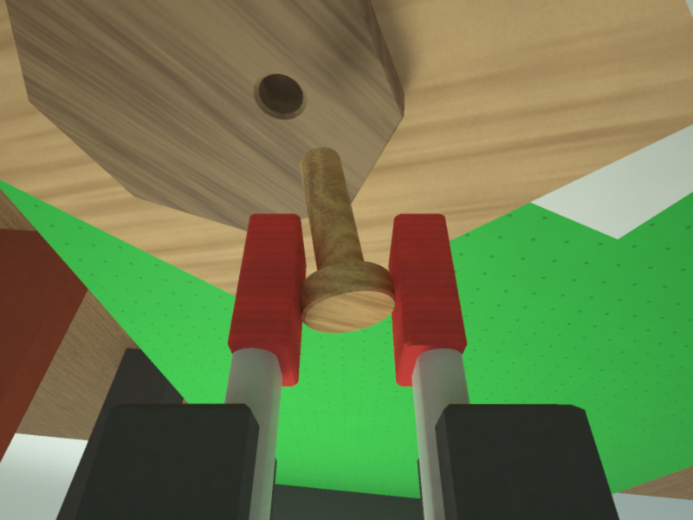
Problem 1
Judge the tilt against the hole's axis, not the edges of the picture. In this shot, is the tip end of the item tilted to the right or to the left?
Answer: It's tilted to the left.
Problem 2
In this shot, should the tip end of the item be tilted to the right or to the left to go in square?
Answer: It should be tilted to the right.
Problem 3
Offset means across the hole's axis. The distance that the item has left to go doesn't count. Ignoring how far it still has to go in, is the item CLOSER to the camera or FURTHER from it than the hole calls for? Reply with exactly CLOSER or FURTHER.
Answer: FURTHER
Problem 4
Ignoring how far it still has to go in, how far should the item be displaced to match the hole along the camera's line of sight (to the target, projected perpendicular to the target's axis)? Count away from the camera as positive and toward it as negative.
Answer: -2.3 mm
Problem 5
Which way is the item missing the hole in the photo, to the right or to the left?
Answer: It's missing it to the right.
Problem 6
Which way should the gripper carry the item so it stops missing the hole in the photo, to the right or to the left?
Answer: It should carry it to the left.
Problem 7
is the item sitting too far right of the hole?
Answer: yes
